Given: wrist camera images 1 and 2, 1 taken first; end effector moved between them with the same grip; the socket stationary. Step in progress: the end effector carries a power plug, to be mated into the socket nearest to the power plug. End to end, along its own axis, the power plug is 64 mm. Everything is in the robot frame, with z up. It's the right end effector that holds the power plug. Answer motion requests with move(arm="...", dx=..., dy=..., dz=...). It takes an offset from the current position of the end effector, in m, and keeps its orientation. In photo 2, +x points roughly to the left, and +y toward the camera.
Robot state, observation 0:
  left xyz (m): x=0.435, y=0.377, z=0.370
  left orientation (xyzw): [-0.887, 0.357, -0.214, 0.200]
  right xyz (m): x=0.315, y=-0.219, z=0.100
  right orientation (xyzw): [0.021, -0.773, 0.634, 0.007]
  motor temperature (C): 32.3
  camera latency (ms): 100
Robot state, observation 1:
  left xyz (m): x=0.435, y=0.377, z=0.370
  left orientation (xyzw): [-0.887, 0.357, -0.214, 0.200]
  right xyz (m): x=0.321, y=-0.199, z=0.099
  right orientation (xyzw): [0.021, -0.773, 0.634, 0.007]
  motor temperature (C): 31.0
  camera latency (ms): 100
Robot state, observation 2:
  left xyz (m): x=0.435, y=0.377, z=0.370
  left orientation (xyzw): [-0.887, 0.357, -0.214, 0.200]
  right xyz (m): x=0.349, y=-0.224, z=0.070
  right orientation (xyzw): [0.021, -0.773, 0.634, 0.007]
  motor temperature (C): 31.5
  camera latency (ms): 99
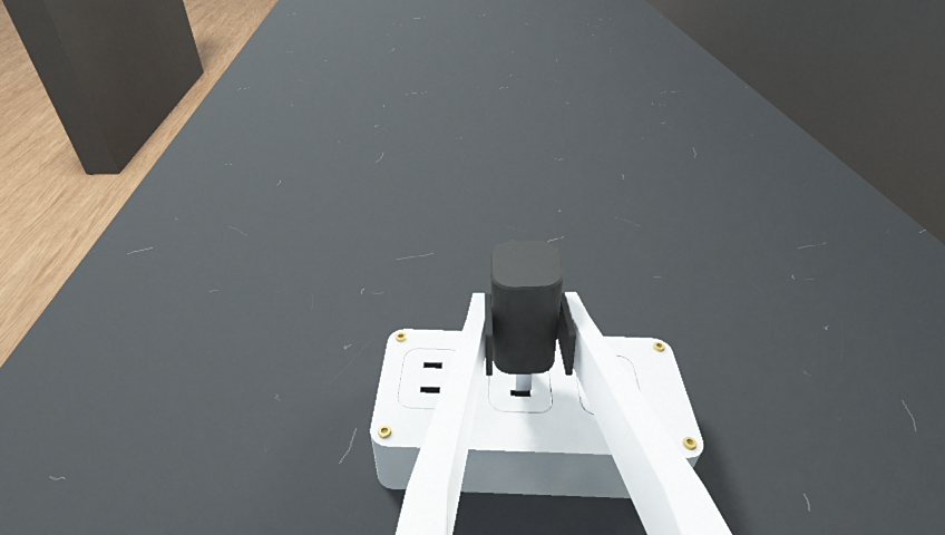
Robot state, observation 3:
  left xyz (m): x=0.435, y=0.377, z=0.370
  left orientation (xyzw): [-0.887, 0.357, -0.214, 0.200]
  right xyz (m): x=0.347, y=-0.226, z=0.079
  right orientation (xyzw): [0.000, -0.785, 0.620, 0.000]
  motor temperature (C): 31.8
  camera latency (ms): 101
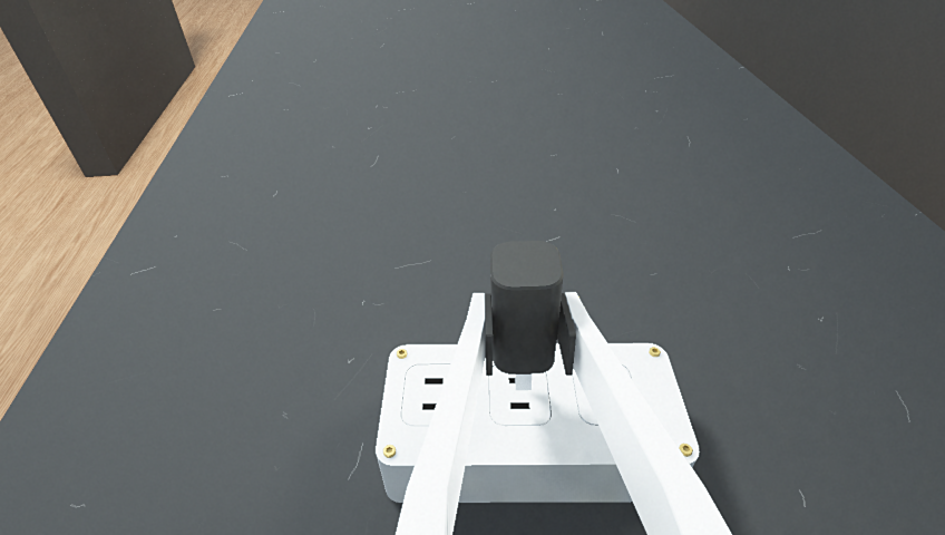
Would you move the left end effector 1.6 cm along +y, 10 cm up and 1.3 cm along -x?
move(arm="left", dx=-0.013, dy=0.016, dz=0.100)
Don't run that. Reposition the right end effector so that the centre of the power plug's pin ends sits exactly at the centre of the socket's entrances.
move(arm="right", dx=0.001, dy=0.001, dz=-0.010)
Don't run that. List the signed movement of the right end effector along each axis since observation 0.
x=0.032, y=-0.007, z=-0.021
